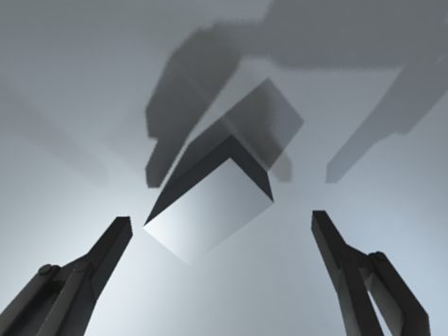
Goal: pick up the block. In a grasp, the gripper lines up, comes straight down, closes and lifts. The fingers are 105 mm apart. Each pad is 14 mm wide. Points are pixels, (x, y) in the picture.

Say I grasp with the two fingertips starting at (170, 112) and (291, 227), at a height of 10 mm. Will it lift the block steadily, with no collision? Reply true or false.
true
